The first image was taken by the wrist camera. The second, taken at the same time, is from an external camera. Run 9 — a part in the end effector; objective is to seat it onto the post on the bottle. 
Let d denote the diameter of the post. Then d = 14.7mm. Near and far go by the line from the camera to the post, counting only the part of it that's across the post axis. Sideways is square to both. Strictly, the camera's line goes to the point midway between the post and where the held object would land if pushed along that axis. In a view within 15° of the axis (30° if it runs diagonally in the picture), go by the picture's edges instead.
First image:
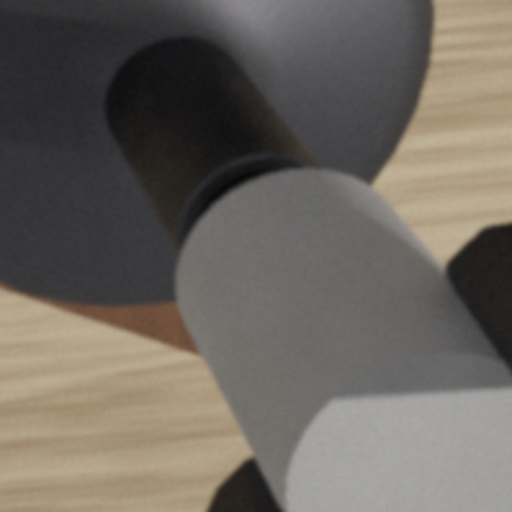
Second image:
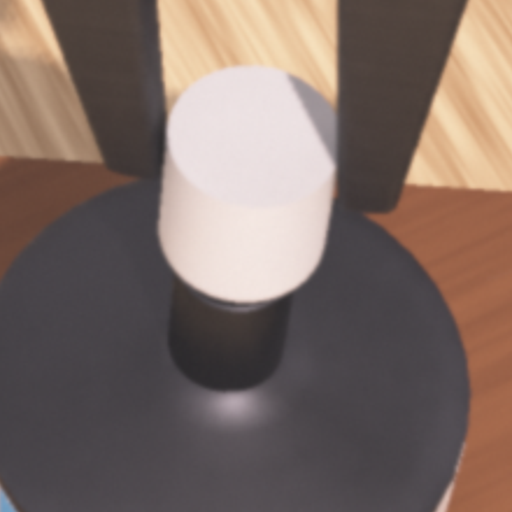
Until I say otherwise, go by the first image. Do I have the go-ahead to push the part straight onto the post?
Yes. It's lined up and straight, so slide it straight on.
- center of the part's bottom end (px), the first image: [290, 270]
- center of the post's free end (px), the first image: [261, 230]
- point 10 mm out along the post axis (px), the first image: [318, 314]
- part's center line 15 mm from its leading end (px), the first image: [390, 417]
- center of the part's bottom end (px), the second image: [241, 232]
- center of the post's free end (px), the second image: [237, 256]
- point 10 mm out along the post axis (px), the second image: [243, 210]
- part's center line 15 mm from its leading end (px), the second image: [251, 160]
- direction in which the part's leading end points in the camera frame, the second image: [-0.02, 0.58, 0.82]
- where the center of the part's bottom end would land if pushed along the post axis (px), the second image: [238, 256]
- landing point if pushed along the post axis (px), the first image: [262, 228]
